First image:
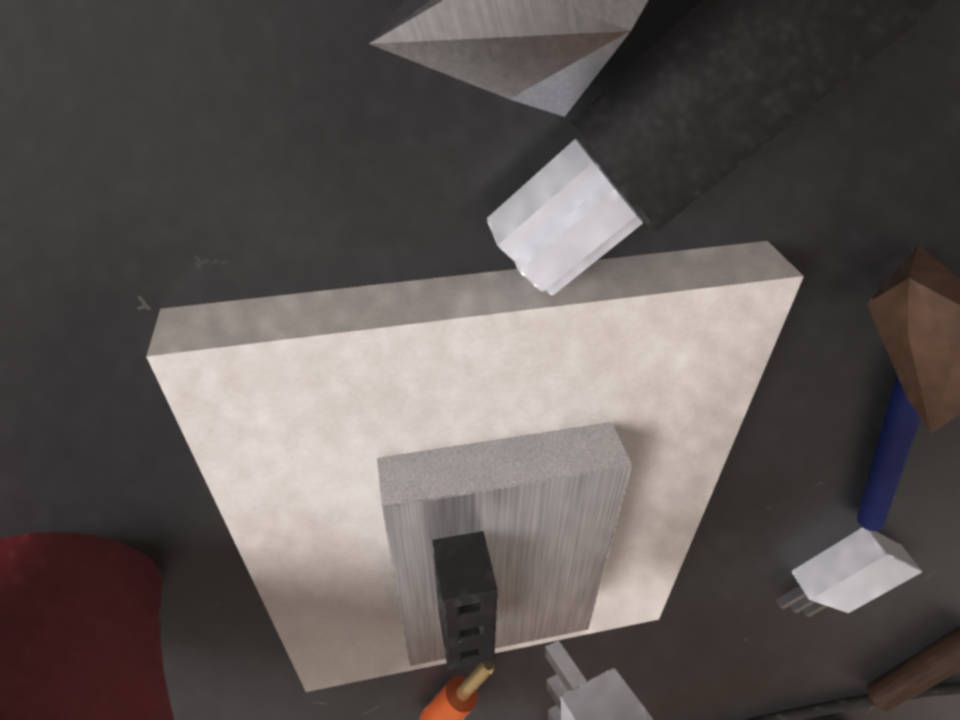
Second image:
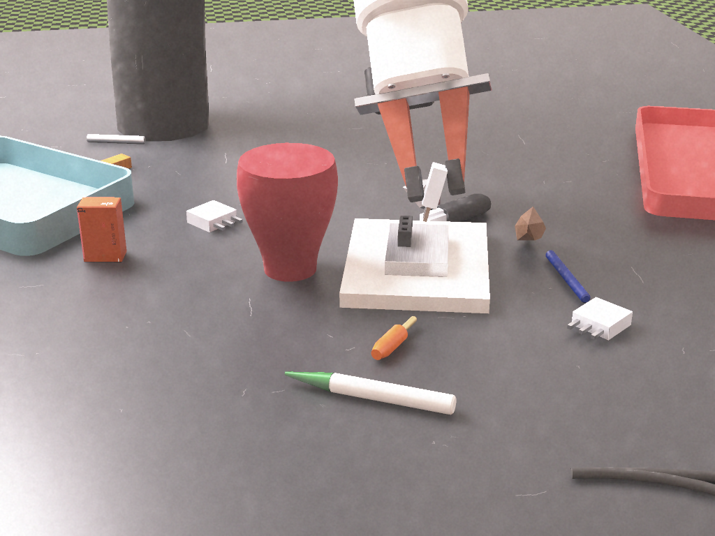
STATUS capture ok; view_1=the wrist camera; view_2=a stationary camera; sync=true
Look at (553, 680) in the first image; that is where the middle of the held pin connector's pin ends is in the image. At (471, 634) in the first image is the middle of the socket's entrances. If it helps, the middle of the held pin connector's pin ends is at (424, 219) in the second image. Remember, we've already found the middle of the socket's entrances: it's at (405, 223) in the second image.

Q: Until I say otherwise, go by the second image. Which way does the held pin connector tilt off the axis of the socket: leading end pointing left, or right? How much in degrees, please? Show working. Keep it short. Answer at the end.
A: Leading end at (424, 219)
30 mm back along its center line: (438, 173)
If it were straight, that would be at (426, 174)
The difference has a component of 12.3 px right
At about 1.63 px/mm, that's 12.3 / 1.63 = 7.5 mm
Its rear end leans asin(7.5 / 30) = 14° that way, so its leading end points left
=> 14 degrees left
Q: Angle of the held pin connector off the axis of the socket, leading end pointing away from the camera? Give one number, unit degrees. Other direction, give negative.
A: -14
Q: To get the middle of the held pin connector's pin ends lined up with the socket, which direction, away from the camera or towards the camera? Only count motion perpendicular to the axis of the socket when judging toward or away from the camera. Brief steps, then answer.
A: The second image: leading end at (424, 219), socket at (405, 223)
The first image: leading end at (553, 680), socket at (471, 634)
Let g be the gap along the axis, d the offset away from the second image's camera, and s the offset to the right in the second image
s ≈ 12.0 mm
In the second image it looks 3.0 mm out along the axis: 0.91 g + 0.42 d = 3.0
In the first image it looks 9.6 mm out along the axis: 0.92 g - 0.4 d + 0.02 s = 9.6
Solving: g = 6.8 mm, d = -7.7 mm
=> Away
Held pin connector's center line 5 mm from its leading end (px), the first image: (569, 707)
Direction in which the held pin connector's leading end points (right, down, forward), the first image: [-0.43, -0.40, 0.81]
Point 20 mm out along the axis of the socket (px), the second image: (406, 194)
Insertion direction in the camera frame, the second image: [0.00, 0.89, 0.46]
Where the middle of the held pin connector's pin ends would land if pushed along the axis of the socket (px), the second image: (424, 228)
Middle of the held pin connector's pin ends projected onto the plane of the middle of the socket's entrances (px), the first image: (541, 639)
